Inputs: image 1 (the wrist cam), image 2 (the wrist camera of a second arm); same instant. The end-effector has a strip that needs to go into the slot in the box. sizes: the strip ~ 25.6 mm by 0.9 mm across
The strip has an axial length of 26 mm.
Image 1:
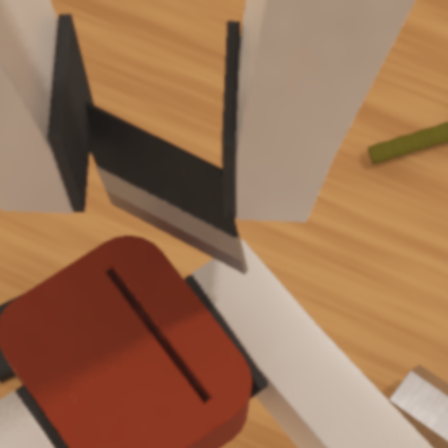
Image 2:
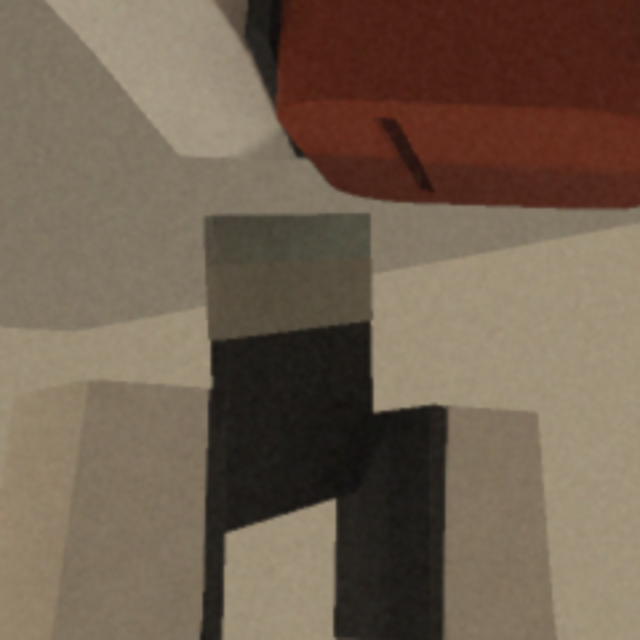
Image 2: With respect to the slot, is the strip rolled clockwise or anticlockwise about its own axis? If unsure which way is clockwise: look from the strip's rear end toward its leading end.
Anticlockwise

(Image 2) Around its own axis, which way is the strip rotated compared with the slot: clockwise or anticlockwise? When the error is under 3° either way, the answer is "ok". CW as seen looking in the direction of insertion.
Anticlockwise

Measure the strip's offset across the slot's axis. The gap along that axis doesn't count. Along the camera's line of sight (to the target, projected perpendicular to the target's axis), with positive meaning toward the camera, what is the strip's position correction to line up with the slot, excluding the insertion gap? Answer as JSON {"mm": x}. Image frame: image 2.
{"mm": 12}

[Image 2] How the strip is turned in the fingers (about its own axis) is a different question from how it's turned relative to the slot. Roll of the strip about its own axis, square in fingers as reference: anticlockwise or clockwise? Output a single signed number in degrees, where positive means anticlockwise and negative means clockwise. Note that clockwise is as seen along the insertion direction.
-32.3

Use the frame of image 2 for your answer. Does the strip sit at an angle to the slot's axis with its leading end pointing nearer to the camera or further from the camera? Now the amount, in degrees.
Nearer, 11.4°

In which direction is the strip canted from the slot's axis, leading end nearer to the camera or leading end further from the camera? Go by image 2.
Nearer

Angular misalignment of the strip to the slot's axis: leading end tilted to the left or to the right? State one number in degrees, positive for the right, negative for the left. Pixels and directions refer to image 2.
-4.3
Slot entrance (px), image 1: x=157, y=333
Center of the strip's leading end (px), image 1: x=178, y=236
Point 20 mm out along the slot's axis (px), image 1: x=150, y=284
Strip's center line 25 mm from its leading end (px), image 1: x=143, y=134
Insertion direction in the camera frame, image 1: [-0.05, 0.28, 0.96]
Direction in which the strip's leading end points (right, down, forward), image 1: [0.11, 0.41, 0.91]
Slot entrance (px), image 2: x=408, y=160
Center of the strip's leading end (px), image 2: x=293, y=214
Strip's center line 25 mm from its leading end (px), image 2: x=302, y=498
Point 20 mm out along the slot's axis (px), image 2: x=397, y=405
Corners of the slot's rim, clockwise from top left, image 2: x=376, y=118, x=394, y=119, x=435, y=194, x=420, y=194
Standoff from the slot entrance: 3 mm
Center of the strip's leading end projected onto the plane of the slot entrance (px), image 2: x=294, y=182
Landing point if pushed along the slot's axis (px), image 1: x=178, y=244

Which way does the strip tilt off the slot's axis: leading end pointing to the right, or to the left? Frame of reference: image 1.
Right

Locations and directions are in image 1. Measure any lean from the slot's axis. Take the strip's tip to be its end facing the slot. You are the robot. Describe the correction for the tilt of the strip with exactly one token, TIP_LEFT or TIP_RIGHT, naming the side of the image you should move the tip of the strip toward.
TIP_LEFT
